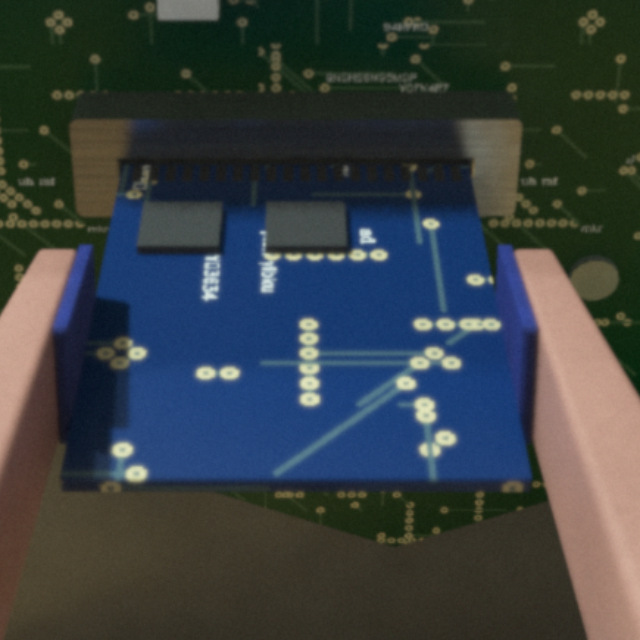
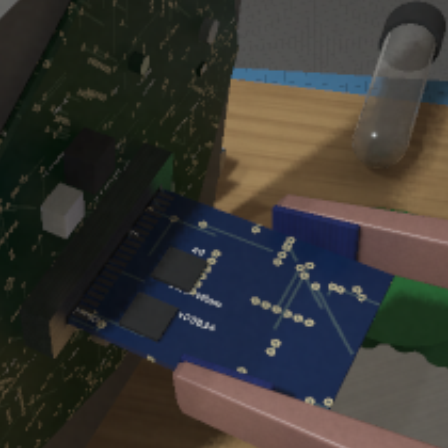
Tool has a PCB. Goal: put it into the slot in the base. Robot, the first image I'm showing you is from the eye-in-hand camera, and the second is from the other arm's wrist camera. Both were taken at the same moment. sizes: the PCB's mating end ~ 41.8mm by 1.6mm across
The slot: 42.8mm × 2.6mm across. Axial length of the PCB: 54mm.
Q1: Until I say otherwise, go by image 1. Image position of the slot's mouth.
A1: [295, 168]
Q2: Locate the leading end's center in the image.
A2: [295, 169]
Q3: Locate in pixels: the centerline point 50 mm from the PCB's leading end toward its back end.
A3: [295, 455]
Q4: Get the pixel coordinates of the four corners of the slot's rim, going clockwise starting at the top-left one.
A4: [118, 159], [473, 159], [471, 177], [119, 178]
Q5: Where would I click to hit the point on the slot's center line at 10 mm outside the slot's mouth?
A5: [296, 214]
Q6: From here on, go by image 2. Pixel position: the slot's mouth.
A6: [115, 251]
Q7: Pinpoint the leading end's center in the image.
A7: [116, 252]
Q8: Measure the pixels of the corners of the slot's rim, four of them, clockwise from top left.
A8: [161, 184], [161, 192], [65, 326], [65, 318]
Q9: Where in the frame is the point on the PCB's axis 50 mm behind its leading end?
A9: [338, 343]
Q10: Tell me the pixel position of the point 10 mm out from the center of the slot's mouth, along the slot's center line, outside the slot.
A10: [157, 269]
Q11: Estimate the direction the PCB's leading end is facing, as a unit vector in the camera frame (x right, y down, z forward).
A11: [-0.86, -0.40, 0.32]
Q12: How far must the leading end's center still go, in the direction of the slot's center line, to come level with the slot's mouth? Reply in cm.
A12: 0.02 cm
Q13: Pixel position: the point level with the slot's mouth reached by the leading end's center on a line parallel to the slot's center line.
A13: [115, 252]
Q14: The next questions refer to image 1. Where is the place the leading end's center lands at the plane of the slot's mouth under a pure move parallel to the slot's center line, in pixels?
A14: [295, 168]
